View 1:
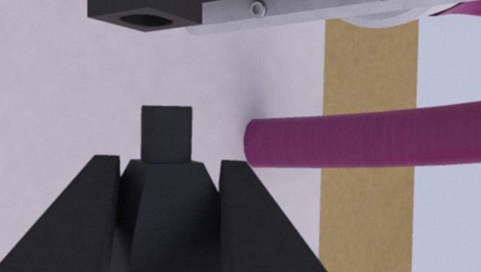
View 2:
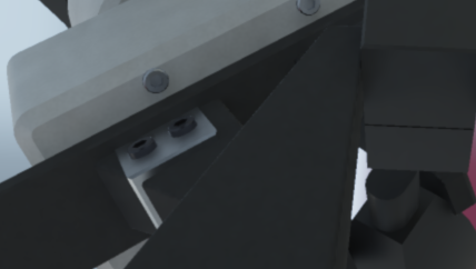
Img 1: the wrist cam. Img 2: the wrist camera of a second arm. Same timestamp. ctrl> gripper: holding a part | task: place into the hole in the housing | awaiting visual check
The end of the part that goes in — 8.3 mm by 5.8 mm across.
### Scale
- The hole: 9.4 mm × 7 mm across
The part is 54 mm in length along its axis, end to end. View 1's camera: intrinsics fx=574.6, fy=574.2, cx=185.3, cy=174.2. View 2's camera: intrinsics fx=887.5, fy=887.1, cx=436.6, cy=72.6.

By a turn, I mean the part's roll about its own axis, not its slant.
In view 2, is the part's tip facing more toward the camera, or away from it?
Toward
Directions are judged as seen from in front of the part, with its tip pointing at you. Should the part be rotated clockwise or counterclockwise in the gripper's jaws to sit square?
Clockwise
